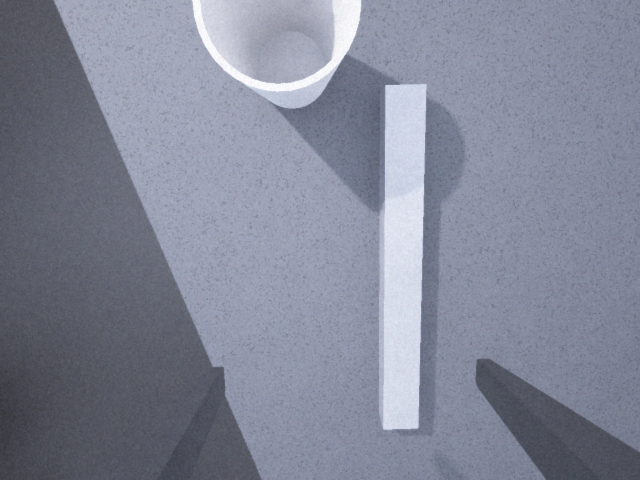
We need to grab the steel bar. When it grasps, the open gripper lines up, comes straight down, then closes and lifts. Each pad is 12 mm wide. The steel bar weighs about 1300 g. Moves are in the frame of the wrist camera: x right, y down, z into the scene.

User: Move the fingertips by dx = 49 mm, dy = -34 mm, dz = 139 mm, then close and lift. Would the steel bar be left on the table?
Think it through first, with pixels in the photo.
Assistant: Open fingertips: (332, 266) and (457, 263)
Their height above the table: 6 mm
Way in: clear.
The fingers overlap it by 15 mm from their tips.
Width at the pads: 28 mm
Once gripped, the pads press on it head-on.
Weight: about 1300 g
Center of mass: (399, 267), 1 mm horizontally from the middle of where it's gripped
The pads can hold that.
Answer: No.

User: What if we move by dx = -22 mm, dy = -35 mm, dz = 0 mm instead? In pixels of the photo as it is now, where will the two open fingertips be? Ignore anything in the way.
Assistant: (170, 291) and (421, 284)

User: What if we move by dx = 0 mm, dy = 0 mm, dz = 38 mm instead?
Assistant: (245, 348) and (442, 342)

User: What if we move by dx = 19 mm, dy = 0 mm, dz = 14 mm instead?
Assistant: (275, 365) and (503, 358)

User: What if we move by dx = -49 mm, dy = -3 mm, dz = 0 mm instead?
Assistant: (104, 370) and (356, 362)

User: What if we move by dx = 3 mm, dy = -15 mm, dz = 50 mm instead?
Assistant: (254, 315) and (439, 309)

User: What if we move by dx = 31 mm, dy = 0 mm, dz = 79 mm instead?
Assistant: (307, 327) and (467, 323)

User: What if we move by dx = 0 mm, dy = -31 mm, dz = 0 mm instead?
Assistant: (224, 301) and (476, 293)
